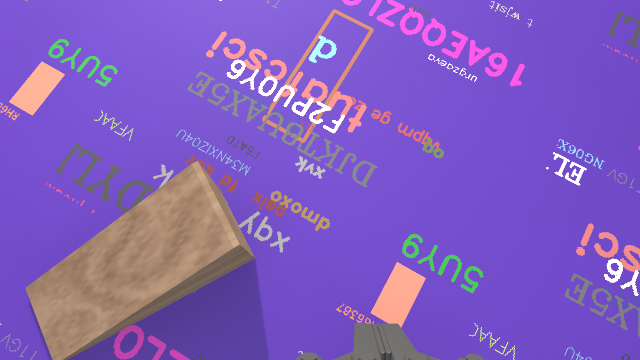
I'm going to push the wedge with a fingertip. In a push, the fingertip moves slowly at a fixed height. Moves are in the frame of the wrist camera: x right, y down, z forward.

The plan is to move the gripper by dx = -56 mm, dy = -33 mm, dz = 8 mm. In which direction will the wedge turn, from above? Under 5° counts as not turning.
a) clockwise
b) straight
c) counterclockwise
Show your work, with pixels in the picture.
The push goes from (376, 346) to (209, 242).
In the picture, it goes mostly left.
The center of mass is at (160, 254).
The push's line passes above the center of mass.
Pushing left, above the center of mass, turns it counterclockwise.
Answer: c
